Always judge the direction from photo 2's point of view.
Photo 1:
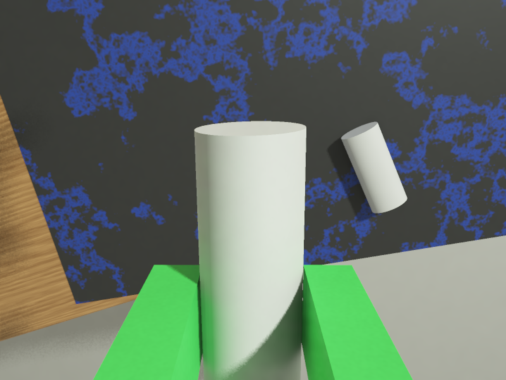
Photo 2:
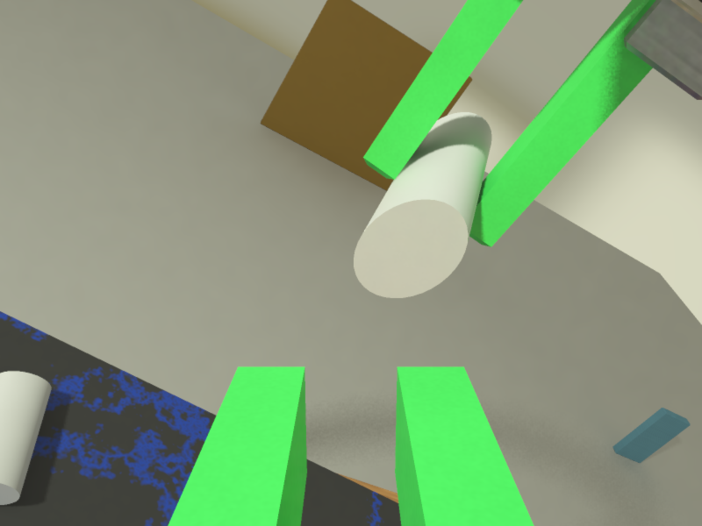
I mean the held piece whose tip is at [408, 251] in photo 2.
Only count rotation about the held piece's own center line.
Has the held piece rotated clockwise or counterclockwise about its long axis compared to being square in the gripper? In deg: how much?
12° clockwise
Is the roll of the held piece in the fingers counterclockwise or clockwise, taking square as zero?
Clockwise
